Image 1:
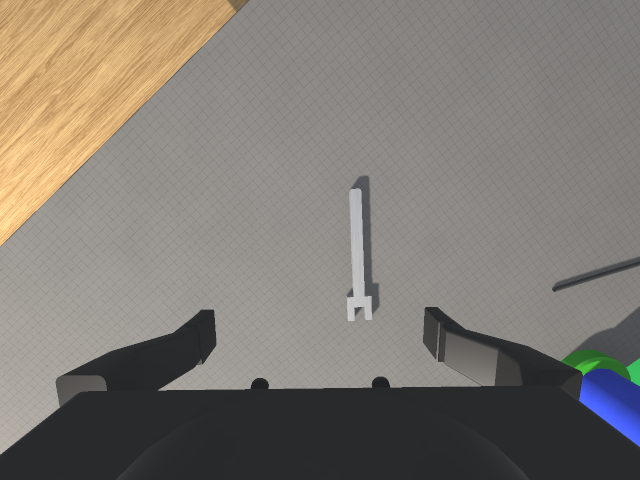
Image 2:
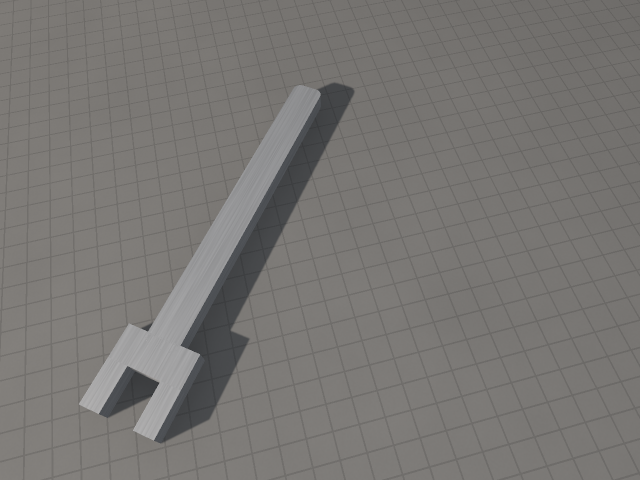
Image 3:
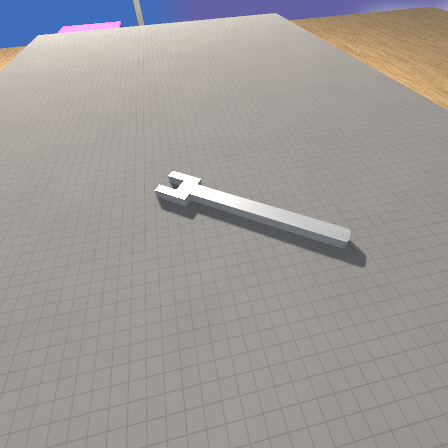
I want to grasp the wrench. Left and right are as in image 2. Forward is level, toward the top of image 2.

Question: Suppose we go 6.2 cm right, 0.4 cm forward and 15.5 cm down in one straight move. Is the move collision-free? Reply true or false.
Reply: true
